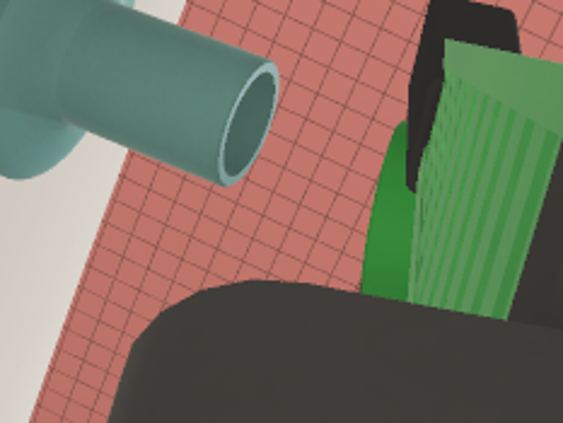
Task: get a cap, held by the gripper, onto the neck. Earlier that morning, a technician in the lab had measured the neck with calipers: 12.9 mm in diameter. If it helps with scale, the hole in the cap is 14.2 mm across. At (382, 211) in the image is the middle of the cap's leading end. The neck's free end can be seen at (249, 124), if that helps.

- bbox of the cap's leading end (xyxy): [360, 120, 403, 301]
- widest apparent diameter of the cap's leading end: 186 px
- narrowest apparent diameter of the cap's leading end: 21 px
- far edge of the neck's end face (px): (268, 132)
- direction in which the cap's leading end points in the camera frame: [-0.98, -0.19, 0.09]
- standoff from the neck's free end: 14.1 mm
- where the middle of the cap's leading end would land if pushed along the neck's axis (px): (250, 160)

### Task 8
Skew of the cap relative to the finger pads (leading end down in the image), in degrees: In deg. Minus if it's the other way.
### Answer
5

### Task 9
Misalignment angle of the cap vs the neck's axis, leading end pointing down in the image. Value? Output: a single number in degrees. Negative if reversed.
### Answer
9

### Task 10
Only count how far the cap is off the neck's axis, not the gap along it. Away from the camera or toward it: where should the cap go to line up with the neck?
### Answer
Toward it

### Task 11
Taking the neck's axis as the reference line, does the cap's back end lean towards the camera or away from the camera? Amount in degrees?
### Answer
away, 6°

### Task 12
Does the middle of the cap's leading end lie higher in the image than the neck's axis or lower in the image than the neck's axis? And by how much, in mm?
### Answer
lower, 3.2 mm

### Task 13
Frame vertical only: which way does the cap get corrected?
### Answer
Toward the top
